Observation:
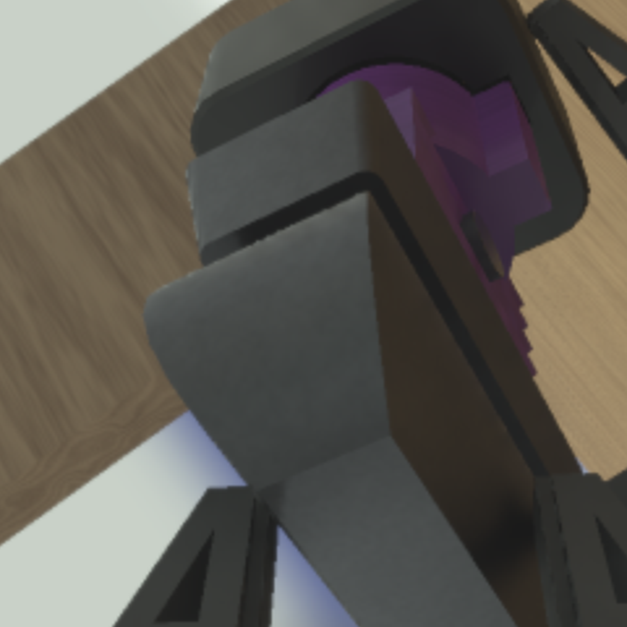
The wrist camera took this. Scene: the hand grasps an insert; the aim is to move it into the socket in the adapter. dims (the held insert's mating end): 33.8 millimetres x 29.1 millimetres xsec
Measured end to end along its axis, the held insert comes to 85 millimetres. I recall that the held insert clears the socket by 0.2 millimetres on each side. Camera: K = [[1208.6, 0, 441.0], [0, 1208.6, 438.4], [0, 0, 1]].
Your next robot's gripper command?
It's lined up and straight, so push it straight in.
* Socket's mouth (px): (394, 158)
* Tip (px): (395, 160)
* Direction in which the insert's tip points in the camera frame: [-0.05, -0.62, 0.78]
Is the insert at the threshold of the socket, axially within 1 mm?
Yes
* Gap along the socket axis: 1 mm
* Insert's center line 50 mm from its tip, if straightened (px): (403, 365)
